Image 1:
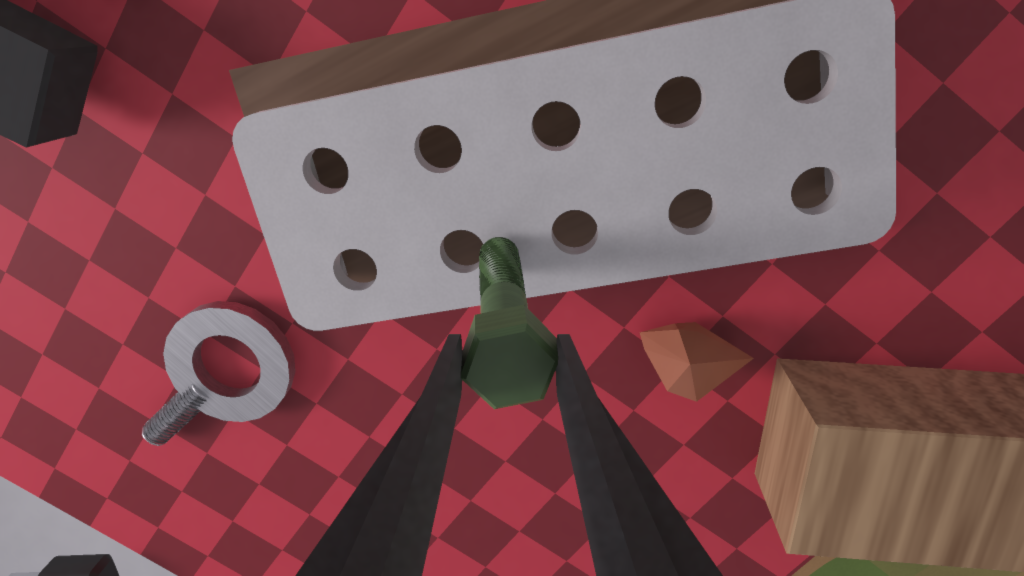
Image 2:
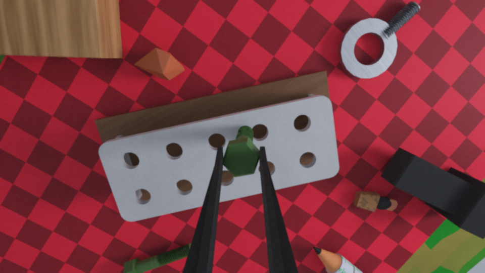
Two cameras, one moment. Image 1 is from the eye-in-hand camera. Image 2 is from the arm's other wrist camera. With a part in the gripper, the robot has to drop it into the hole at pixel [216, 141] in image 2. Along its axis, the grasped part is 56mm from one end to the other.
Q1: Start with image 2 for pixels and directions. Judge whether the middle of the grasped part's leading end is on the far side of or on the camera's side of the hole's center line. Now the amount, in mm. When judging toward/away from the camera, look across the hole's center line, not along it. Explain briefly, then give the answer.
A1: Image 2: leading end at (245, 132), hole at (216, 141)
Image 1: leading end at (498, 254), hole at (574, 232)
Let g be the gap along the axis, d the offset away from image 2's camera, and s the offset to the right in image 2
s ≈ 19.0 mm
In image 2 it looks -6.3 mm out along the axis: 0.28 g + 0.94 d - 0.18 s = -6.3
In image 1 it looks 4.8 mm out along the axis: 0.29 g - 0.95 d + 0.07 s = 4.8
Solving: g = 1.0 mm, d = -3.4 mm
Answer: camera's side, 3.4 mm

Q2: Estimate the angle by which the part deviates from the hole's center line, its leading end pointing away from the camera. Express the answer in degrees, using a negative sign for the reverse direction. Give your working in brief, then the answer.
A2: If it were straight, the part would be seen about 15° from end-on
It's seen about 13° from end-on
Its tail end leans 15 - 13 = 2° towards the camera, so its leading end points away from the camera
Answer: 2

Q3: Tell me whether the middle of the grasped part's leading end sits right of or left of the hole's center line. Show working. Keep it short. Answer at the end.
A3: Leading end at (245, 132), hole at (216, 141)
Gap along the axis ≈ 1.0 mm
Pushed straight in, it lands at (245, 132)
Its miss has a component of 29.7 px right
Scale that way ≈ 1.57 px/mm
Offset = 29.7 / 1.57 = 18.9 mm
Answer: right

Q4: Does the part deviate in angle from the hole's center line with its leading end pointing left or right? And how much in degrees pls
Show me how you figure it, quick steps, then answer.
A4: Leading end at (245, 132)
50 mm back along its center line: (241, 156)
If it were straight, that would be at (254, 159)
The difference has a component of 12.8 px left
At about 2.13 px/mm, that's 12.8 / 2.13 = 6.0 mm
Its tail end leans asin(6.0 / 50) = 7° that way, so its leading end points right
Answer: right, 7 deg
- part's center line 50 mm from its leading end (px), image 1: (508, 352)
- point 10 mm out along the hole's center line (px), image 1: (575, 245)
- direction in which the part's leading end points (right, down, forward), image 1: [-0.05, -0.40, 0.91]
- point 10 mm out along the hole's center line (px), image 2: (216, 146)
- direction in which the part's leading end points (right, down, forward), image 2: [0.05, -0.23, 0.97]
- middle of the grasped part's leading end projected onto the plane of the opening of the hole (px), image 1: (499, 253)
